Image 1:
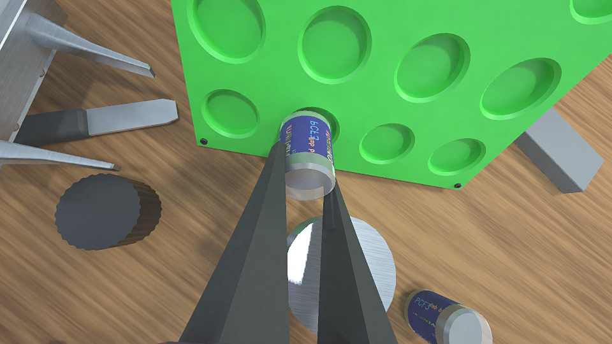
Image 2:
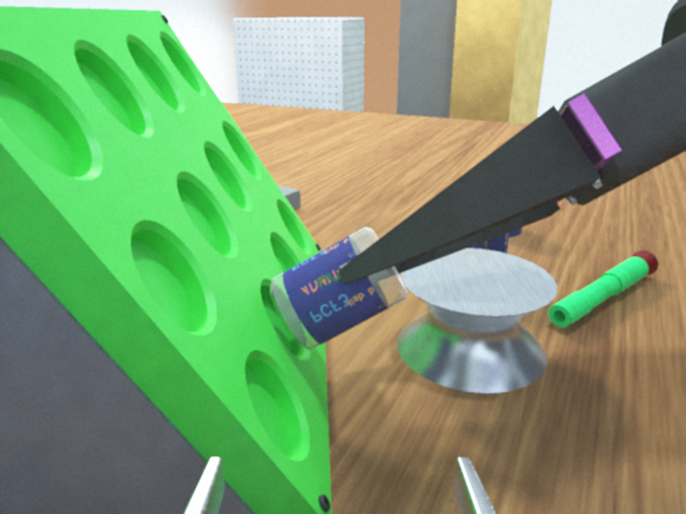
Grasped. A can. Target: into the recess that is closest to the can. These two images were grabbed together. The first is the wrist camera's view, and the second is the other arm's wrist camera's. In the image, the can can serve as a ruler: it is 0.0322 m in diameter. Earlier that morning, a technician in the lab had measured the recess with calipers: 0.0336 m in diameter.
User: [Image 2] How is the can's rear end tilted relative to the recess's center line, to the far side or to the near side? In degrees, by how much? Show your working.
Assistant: Leading end at [288, 315]
20 mm back along its center line: [332, 292]
If it were straight, that would be at [331, 292]
The difference has a component of 0.6 px to the far side
At about 0.54 px/mm, that's 0.6 / 0.54 = 1.1 mm
Its rear end leans asin(1.1 / 20) = 3° that way, so its leading end points to the near side
Final answer: Far side, 3 deg

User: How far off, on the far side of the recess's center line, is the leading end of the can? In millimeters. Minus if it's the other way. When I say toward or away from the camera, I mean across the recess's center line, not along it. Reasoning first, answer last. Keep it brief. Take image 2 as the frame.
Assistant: Image 2: leading end at [288, 315], recess at [286, 318]
Image 1: leading end at [305, 129], recess at [311, 131]
Let g be the gap along the axis, d the offset away from image 2's camera, and s the offset downward in image 2
s ≈ -0.6 mm
In image 2 it looks 1.4 mm out along the axis: 0.95 g + 0.31 d = 1.4
In image 1 it looks -4.2 mm across the axis (right is positive): 0.82 d - 0.58 s = -4.2
Solving: g = 3.3 mm, d = -5.5 mm
Final answer: -5.5
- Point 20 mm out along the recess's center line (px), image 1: [310, 151]
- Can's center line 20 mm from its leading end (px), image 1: [305, 151]
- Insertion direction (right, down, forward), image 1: [0.04, -0.74, 0.68]
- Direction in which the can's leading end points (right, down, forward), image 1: [0.00, -0.76, 0.65]
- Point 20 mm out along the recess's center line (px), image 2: [327, 295]
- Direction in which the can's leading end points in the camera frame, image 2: [-0.87, 0.48, 0.10]
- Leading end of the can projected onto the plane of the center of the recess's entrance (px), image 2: [281, 319]
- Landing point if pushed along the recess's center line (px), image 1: [305, 126]
